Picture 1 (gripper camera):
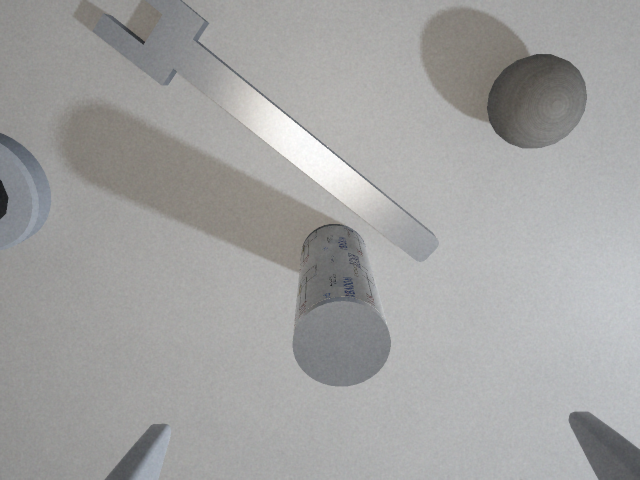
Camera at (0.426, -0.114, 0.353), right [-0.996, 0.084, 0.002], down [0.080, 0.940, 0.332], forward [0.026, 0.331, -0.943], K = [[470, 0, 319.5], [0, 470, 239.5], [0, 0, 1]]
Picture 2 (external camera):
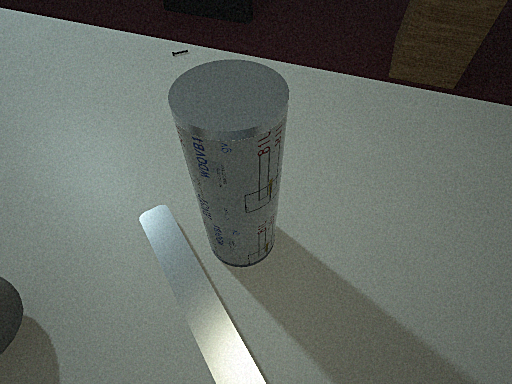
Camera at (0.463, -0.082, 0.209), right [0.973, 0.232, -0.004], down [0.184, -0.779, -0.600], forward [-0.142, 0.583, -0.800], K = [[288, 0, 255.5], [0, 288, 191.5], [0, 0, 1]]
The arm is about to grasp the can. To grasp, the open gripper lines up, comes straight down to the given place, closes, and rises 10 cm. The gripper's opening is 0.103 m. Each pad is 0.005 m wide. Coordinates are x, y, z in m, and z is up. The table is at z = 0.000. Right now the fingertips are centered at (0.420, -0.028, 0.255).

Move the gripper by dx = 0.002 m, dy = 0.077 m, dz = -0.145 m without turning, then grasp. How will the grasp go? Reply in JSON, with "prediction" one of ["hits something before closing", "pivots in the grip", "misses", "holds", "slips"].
{"prediction": "slips"}

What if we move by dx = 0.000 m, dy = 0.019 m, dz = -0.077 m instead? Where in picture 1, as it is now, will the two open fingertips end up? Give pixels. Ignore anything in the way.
(232, 338) and (474, 330)

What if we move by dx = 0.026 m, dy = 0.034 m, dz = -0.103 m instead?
(194, 338) and (403, 332)

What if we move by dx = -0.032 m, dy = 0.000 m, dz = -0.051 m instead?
(300, 322) and (588, 313)
